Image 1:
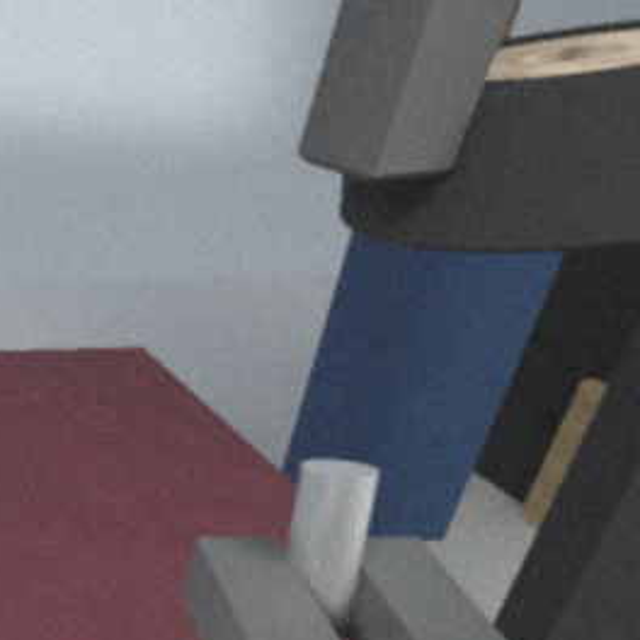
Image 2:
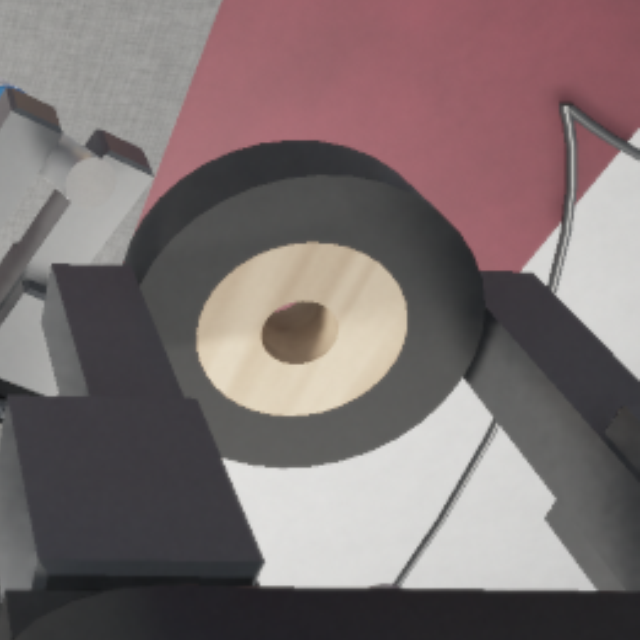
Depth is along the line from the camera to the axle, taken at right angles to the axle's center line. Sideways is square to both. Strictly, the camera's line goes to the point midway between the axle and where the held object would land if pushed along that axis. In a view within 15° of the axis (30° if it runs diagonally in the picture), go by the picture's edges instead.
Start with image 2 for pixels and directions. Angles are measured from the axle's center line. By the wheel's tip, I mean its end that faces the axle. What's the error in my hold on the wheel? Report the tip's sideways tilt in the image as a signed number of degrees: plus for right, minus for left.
14.4°
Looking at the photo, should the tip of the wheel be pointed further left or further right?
It should be pointed further left.
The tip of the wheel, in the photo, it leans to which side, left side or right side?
right
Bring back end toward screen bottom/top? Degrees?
Toward screen top, 5.3°
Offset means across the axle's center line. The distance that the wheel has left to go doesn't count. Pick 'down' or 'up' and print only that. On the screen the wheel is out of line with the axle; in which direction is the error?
down
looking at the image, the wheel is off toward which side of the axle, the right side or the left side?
the right side
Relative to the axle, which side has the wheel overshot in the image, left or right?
Right
